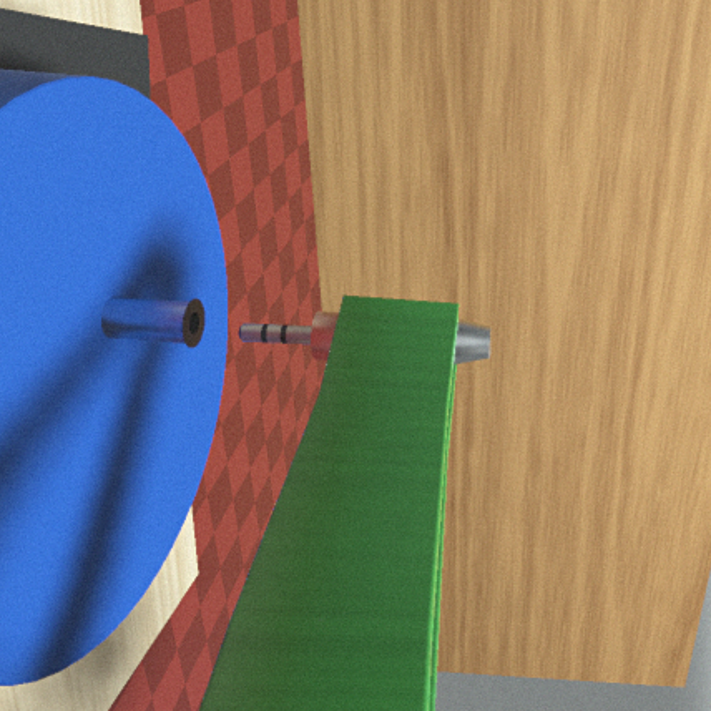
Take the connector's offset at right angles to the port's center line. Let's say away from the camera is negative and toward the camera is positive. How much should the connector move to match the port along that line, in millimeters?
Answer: -1.4 mm
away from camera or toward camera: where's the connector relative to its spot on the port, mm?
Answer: toward camera, 1.4 mm
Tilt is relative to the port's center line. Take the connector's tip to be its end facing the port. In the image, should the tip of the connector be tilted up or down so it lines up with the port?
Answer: up
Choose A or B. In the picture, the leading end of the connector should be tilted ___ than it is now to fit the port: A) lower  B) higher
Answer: B
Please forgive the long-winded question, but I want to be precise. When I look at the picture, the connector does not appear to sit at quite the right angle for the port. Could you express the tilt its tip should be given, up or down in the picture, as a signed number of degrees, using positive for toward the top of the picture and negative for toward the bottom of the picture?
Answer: +2°
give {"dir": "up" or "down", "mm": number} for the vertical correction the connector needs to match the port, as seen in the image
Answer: {"dir": "up", "mm": 1.1}
